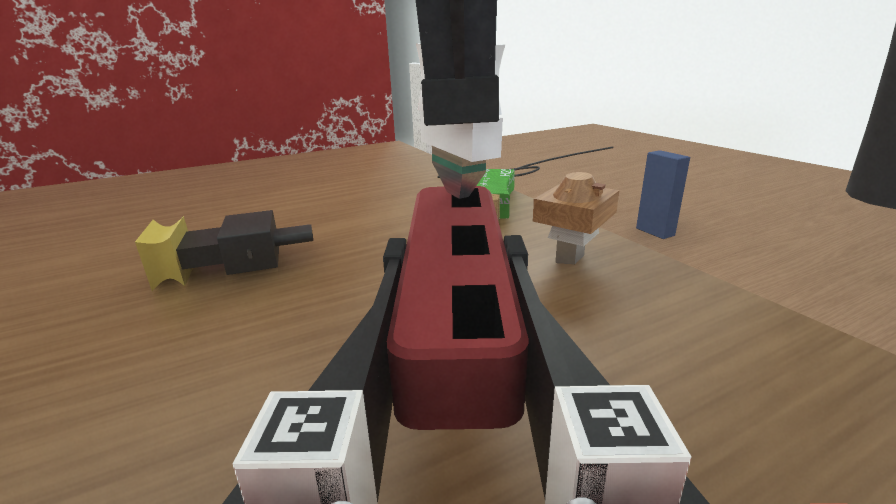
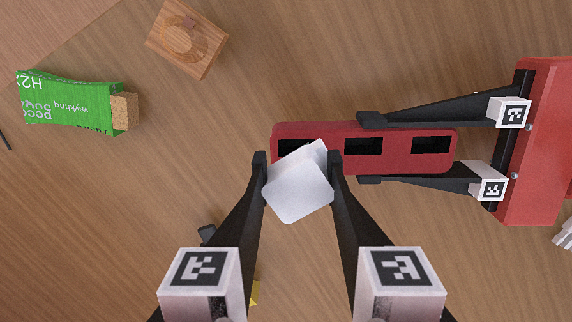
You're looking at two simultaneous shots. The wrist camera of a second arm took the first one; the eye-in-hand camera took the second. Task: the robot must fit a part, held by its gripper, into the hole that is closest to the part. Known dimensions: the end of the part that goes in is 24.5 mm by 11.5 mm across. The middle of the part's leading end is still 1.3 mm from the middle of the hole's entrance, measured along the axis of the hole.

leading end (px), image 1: (457, 194)
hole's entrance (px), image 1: (465, 197)
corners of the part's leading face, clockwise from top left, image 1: (447, 192), (456, 190), (468, 196), (459, 198)
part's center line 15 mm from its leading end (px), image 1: (458, 160)
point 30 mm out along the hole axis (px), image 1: (464, 127)
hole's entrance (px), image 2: (296, 147)
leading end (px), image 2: (296, 153)
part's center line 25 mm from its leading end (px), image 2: (296, 167)
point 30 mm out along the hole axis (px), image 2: (297, 165)
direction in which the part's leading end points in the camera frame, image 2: [0.01, -0.36, 0.93]
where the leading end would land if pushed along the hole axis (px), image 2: (296, 152)
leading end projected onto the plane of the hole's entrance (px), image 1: (457, 197)

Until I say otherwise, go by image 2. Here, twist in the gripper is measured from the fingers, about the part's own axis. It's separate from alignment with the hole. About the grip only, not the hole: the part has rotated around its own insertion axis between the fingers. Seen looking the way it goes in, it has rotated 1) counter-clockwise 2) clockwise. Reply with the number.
1

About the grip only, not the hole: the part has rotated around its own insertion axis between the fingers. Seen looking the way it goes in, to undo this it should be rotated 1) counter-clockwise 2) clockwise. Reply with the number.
2

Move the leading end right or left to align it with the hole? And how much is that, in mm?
0.4 mm right

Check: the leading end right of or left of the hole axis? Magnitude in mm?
0.4 mm left

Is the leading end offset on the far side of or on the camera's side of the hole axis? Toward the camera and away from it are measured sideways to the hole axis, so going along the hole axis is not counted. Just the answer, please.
far side

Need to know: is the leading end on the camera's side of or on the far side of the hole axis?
far side

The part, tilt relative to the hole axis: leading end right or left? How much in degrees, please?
0.5° left

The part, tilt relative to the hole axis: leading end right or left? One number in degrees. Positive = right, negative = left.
-0.5

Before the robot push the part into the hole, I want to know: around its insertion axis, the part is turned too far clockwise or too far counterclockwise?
Too far counterclockwise

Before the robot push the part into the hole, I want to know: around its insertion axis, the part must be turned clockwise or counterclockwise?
Clockwise

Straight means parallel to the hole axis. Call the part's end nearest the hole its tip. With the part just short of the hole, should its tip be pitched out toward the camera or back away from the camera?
Out toward the camera

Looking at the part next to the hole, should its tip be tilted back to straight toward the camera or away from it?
Its tip should be tilted back toward the camera.

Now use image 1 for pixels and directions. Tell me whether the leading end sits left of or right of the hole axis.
left
